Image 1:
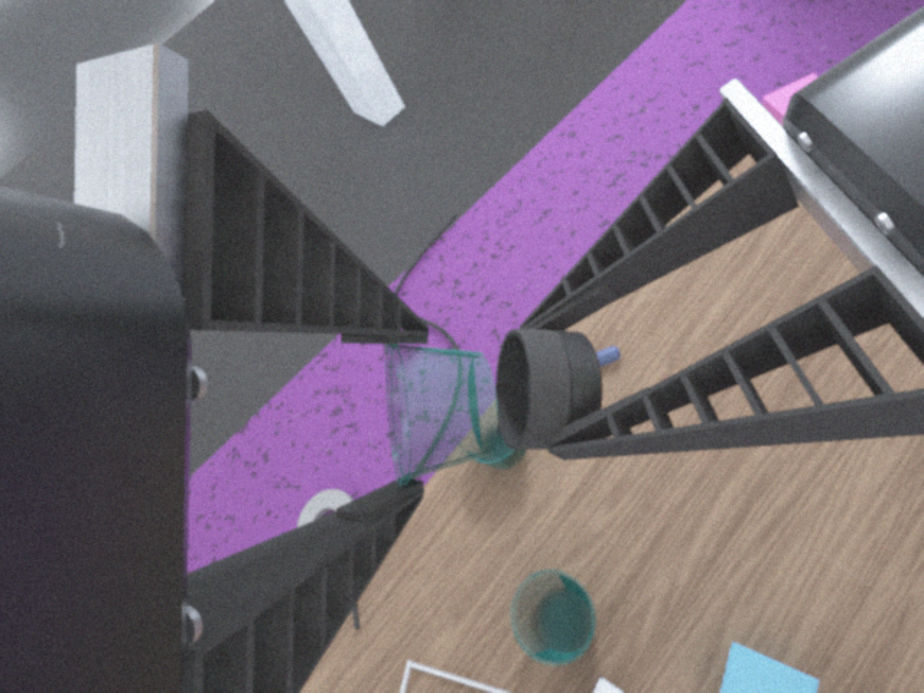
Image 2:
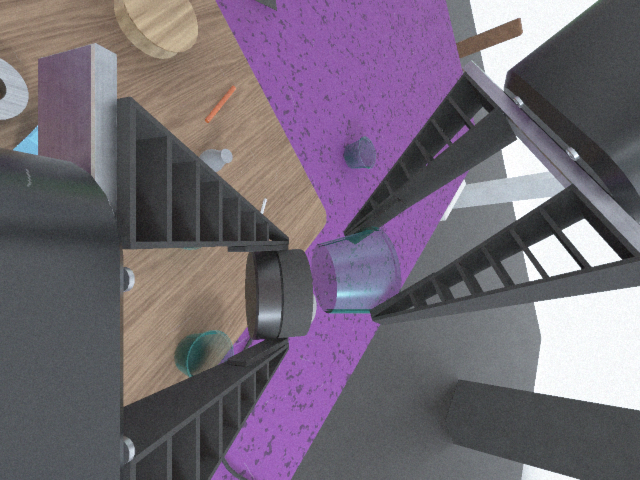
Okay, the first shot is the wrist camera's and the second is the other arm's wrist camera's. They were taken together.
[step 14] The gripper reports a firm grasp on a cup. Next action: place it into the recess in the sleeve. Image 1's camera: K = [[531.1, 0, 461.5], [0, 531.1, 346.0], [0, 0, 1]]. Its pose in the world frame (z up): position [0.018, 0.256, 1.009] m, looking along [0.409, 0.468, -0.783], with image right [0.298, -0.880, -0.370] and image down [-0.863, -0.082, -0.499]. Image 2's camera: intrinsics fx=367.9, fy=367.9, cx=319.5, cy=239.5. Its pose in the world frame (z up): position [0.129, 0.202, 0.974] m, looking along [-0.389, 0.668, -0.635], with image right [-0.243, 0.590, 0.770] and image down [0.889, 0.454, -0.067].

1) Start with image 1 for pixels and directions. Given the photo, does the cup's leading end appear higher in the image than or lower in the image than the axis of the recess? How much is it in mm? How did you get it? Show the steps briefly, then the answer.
Leading end at (482, 403), recess at (511, 389)
Gap along the axis ≈ 11.0 mm
Pushed straight in, it lands at (514, 403)
Its miss has a component of 14.3 px down in the image
Scale that way ≈ 2.98 px/mm
Offset = 14.3 / 2.98 = 4.8 mm
Final answer: 4.8 mm lower
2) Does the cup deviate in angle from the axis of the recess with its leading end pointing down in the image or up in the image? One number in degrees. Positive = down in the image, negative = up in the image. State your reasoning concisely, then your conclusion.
Leading end at (482, 403)
20 mm back along its center line: (422, 409)
If it were straight, that would be at (422, 402)
The difference has a component of 6.2 px down in the image
At about 3.13 px/mm, that's 6.2 / 3.13 = 2.0 mm
Its back end leans asin(2.0 / 20) = 6° that way, so its leading end points up in the image
Final answer: -6
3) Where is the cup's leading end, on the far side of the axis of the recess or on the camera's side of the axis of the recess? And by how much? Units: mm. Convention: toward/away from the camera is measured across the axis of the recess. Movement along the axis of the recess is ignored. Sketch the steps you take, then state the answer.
Image 1: leading end at (482, 403), recess at (511, 389)
Image 2: leading end at (323, 278), recess at (300, 292)
Let g be the gap along the axis, d the offset away from image 1's camera, and s the offset downward in image 1
s ≈ 4.8 mm
In image 1 it looks 9.4 mm out along the axis: 0.96 g + 0.29 d = 9.4
In image 2 it looks 11.1 mm out along the axis: 0.97 g - 0.23 d - 0.11 s = 11.1
Solving: g = 11.0 mm, d = -4.1 mm
Final answer: 4.1 mm to the camera's side
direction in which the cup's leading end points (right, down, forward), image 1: [0.97, -0.07, 0.23]
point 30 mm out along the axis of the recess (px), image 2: (358, 289)
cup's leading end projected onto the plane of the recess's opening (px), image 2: (301, 279)
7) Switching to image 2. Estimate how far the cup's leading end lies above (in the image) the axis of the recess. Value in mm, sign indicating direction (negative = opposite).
6.1
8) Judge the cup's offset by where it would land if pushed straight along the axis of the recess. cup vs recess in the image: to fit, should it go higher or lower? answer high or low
low
